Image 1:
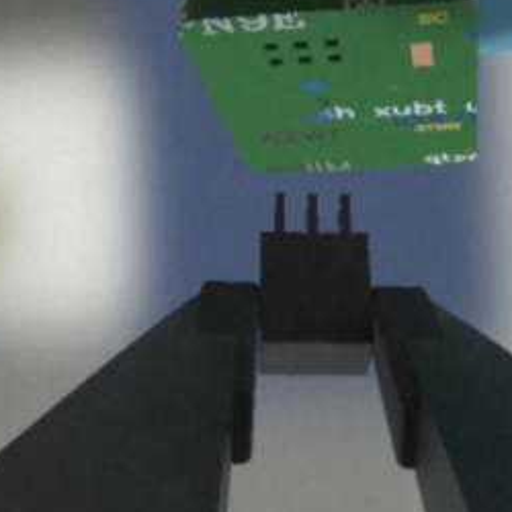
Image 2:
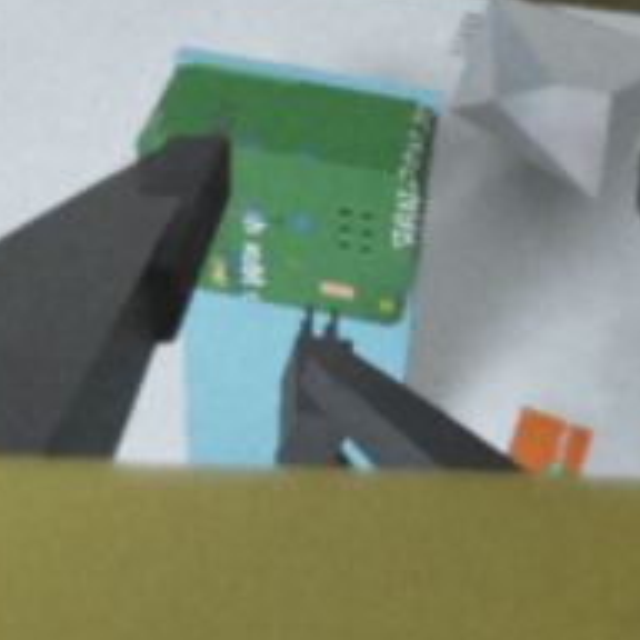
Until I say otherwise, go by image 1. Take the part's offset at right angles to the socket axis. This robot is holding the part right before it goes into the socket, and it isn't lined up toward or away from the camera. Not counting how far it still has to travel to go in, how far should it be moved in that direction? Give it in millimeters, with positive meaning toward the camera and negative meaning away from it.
+2.7 mm
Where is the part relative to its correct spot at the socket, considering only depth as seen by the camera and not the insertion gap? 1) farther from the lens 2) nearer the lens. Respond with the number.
1
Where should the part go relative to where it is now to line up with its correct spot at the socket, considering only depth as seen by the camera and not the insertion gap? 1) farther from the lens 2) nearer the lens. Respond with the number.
2
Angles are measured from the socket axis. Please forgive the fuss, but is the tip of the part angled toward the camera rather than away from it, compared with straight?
No
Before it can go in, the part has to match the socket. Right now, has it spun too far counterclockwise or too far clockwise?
clockwise
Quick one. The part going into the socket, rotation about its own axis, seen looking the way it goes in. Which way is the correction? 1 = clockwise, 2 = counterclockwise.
2
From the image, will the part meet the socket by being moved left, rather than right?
Yes
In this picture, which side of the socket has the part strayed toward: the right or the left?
It has strayed toward the right.
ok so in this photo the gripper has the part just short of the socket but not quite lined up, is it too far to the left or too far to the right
too far to the right
